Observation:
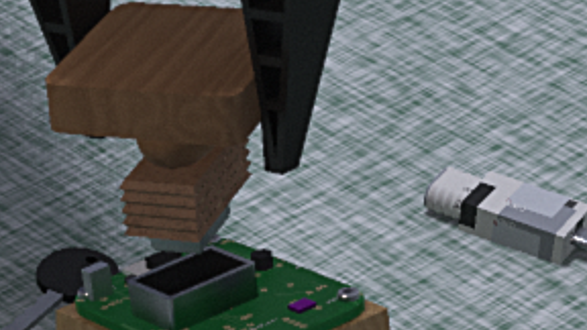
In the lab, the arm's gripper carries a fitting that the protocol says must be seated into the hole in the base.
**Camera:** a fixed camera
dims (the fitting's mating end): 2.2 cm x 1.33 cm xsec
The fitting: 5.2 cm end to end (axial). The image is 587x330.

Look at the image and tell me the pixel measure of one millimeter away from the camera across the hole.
1.5
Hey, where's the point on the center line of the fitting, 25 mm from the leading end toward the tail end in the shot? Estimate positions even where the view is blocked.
(183, 145)
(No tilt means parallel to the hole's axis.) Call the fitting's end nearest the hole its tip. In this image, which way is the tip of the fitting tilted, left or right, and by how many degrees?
Left, 3 degrees
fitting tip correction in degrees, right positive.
3
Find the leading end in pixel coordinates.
(191, 233)
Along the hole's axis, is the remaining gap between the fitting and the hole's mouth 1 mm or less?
no
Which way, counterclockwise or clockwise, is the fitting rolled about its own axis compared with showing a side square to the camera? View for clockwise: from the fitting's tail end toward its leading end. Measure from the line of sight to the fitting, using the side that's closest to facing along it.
clockwise
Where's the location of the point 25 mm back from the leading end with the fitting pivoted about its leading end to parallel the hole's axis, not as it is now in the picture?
(178, 143)
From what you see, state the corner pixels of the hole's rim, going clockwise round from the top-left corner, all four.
(133, 280), (209, 248), (247, 263), (170, 296)
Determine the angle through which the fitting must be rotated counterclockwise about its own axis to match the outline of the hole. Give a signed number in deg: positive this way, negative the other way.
-32
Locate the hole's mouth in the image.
(190, 272)
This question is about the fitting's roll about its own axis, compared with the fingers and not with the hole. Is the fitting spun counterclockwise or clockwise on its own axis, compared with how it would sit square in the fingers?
counterclockwise
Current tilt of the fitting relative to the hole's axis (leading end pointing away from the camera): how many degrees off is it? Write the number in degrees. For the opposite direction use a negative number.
4
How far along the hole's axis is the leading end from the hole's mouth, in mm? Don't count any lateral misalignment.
11 mm
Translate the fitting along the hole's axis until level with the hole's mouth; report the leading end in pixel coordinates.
(197, 273)
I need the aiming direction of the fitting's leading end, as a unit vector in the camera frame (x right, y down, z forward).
[0.12, 0.84, 0.52]
